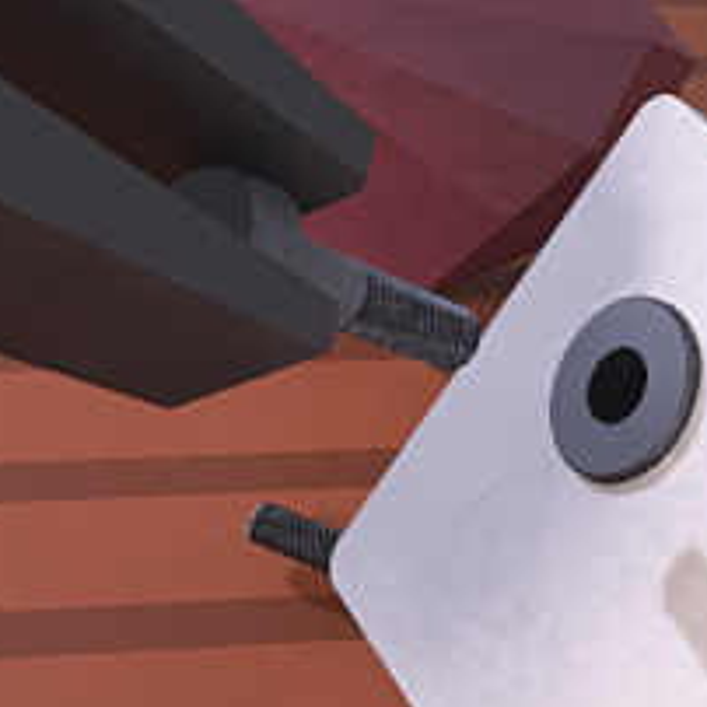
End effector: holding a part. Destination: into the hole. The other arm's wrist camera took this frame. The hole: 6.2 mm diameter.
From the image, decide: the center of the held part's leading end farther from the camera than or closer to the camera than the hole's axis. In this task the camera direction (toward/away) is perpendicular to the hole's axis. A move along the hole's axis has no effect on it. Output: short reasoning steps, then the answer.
Leading end at x=454, y=339, hole at x=616, y=385
Gap along the axis ≈ 12.0 mm
Pushed straight in, it lands at x=561, y=384
Its miss has a component of 51.0 px farther from the camera
Scale that way ≈ 8.92 px/mm
Offset = 51.0 / 8.92 = 5.7 mm
Final answer: farther

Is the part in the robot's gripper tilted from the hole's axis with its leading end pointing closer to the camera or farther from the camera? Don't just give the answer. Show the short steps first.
If it were straight, the part would be seen about 50° from end-on
It's seen about 34° from end-on
Its rear end leans 50 - 34 = 16° closer to the camera, so its leading end points farther from the camera
Final answer: farther
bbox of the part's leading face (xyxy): [427, 307, 481, 371]
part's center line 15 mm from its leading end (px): x=340, y=292
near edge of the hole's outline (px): x=643, y=396
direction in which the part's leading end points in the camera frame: [0.45, 0.32, 0.83]
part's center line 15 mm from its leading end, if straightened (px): x=303, y=275
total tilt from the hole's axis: 16°
